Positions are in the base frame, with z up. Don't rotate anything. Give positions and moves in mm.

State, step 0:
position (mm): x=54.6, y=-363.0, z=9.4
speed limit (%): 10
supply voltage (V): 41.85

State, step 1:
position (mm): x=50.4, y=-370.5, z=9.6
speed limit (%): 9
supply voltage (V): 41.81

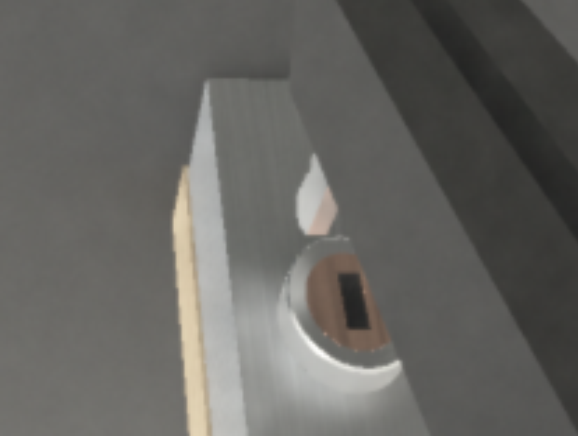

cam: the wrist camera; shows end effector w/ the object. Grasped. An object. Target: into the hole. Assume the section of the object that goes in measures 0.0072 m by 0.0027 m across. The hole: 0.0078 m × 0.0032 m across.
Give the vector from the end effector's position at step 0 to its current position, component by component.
x=-4.2, y=-7.5, z=0.2

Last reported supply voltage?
41.81 V
